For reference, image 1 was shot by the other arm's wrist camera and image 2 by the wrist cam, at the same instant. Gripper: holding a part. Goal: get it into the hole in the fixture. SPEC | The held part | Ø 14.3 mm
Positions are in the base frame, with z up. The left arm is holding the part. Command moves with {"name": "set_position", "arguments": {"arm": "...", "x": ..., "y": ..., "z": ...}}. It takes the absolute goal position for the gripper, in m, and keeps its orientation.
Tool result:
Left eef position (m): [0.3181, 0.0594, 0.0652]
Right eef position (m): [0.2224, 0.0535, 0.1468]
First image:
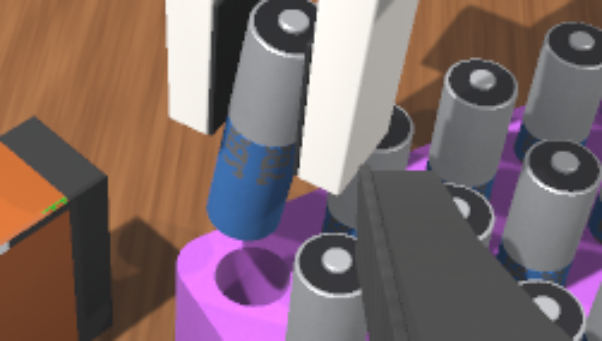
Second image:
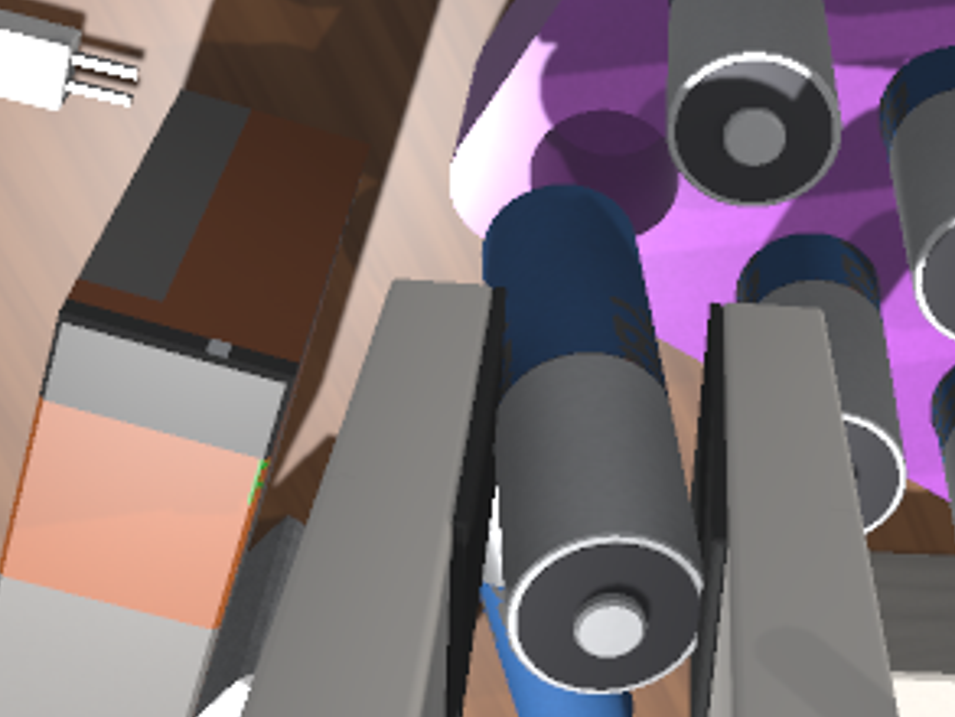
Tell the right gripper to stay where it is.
{"name": "set_position", "arguments": {"arm": "right", "x": 0.2224, "y": 0.0535, "z": 0.1468}}

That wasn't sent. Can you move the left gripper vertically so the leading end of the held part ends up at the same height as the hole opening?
{"name": "set_position", "arguments": {"arm": "left", "x": 0.3181, "y": 0.0594, "z": 0.0490}}
